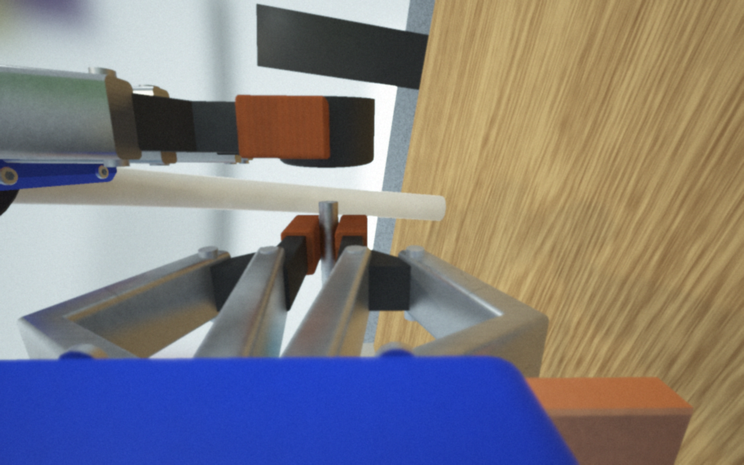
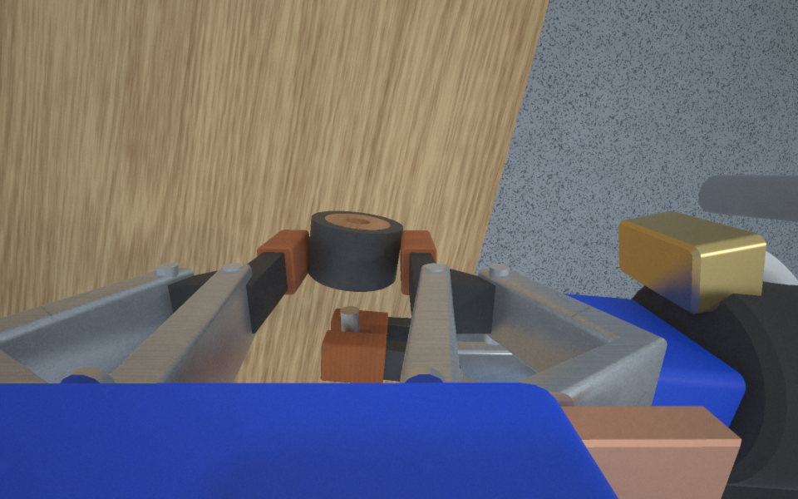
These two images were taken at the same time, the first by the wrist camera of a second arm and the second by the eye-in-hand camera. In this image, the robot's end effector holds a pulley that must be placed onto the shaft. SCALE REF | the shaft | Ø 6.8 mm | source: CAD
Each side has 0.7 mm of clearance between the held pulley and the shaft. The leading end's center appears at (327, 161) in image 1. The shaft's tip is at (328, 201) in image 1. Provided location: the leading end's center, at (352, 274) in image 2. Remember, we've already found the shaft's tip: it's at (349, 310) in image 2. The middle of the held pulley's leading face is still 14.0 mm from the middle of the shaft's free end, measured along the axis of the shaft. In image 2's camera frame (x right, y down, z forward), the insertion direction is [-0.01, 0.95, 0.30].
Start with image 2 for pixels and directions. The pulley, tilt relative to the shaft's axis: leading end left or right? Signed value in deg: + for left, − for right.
8

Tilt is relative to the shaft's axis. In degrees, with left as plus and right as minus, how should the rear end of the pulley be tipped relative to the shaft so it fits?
+8°

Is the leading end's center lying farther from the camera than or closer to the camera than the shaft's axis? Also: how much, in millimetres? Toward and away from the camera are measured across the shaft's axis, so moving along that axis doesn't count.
0.3 mm farther
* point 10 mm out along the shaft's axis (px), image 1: (327, 172)
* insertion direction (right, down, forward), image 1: [0.00, 0.98, 0.21]
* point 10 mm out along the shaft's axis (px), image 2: (348, 285)
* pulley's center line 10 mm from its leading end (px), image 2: (355, 248)
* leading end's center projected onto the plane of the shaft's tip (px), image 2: (353, 309)
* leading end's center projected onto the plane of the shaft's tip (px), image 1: (329, 202)
